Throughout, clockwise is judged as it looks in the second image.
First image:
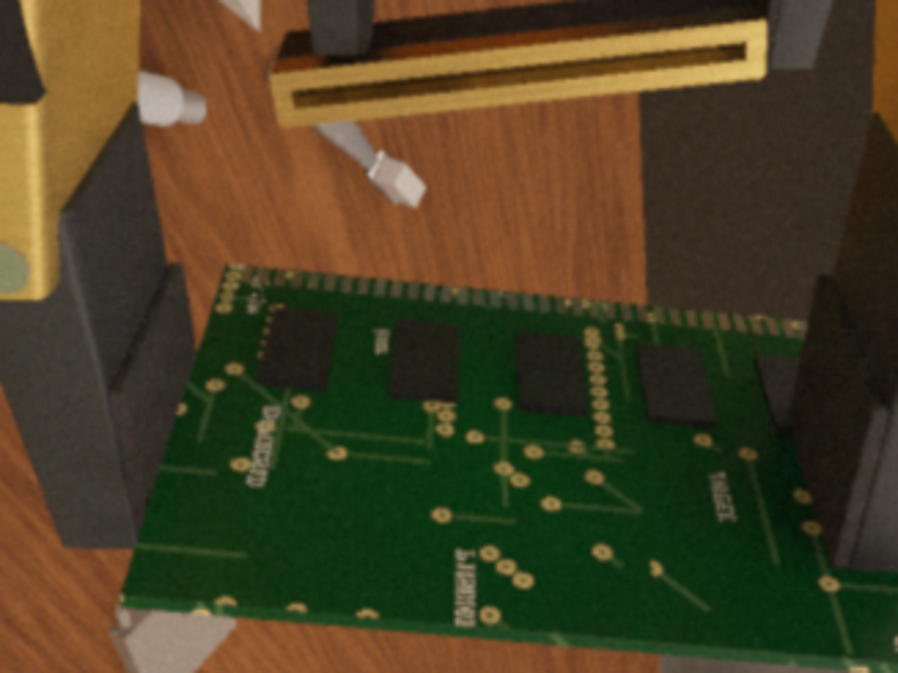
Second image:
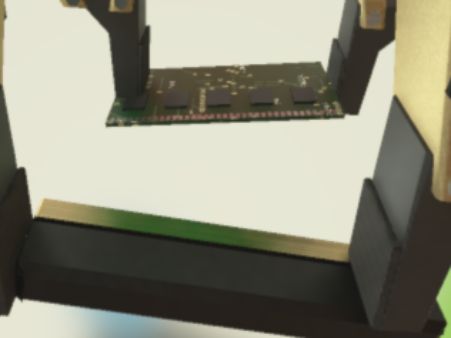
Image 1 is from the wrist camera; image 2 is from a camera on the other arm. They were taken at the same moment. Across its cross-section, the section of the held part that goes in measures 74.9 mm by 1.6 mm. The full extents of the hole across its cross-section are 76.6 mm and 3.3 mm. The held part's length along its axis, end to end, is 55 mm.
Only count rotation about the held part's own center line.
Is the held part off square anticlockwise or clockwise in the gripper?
anticlockwise
